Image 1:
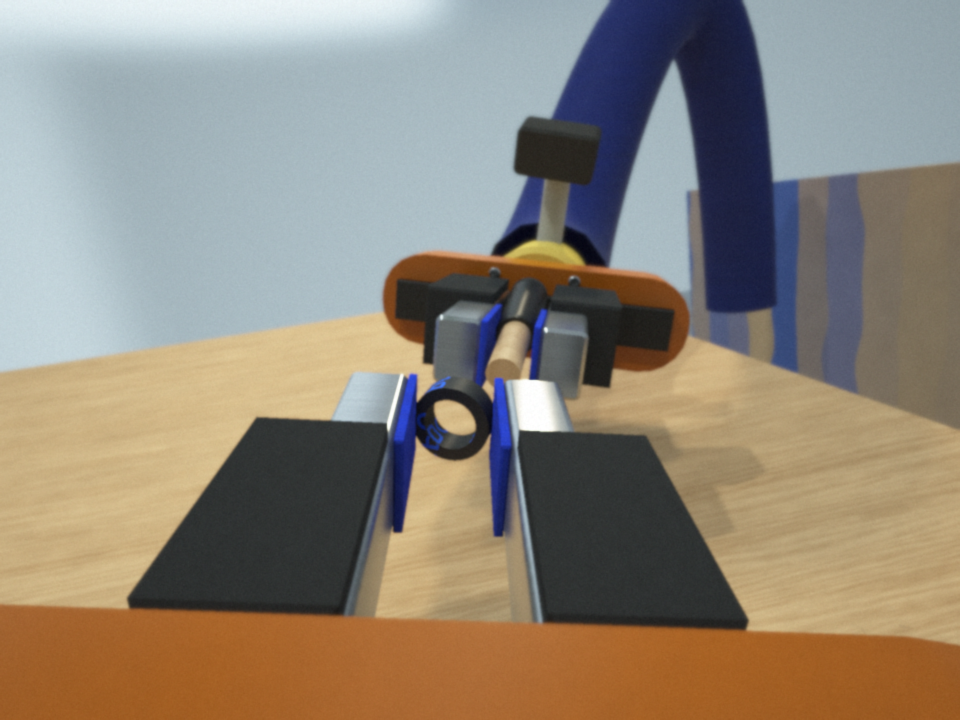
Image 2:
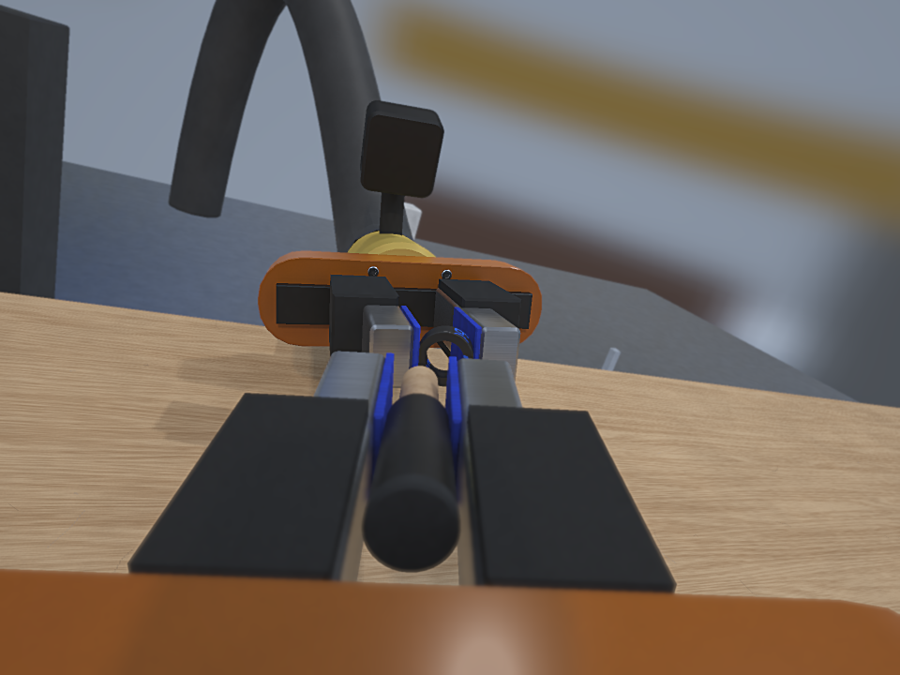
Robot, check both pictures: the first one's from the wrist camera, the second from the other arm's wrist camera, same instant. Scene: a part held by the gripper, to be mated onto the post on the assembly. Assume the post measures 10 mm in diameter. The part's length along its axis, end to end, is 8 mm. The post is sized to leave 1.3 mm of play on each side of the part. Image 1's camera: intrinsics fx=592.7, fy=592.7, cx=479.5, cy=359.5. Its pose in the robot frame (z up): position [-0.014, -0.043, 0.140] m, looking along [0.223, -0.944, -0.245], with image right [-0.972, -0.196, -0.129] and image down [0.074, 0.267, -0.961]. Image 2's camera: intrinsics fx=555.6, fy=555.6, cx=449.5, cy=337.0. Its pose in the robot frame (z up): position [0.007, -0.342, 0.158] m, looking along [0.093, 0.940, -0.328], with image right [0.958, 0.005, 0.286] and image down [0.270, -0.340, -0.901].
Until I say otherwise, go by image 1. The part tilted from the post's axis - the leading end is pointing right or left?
right
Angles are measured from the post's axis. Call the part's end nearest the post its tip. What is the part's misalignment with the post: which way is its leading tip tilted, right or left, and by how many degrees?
Right, 5 degrees
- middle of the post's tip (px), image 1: [502, 374]
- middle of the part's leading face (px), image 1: [458, 411]
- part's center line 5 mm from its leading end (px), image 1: [452, 420]
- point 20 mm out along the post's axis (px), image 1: [491, 408]
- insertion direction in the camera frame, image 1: [0.18, -0.40, 0.90]
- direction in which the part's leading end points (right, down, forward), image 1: [0.24, -0.33, 0.91]
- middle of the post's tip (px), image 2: [419, 383]
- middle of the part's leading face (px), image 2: [444, 359]
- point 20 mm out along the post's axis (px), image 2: [421, 364]
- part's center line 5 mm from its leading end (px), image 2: [445, 355]
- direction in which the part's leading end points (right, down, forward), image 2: [-0.04, 0.27, -0.96]
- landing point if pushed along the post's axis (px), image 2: [446, 382]
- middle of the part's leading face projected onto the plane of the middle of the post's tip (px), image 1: [477, 368]
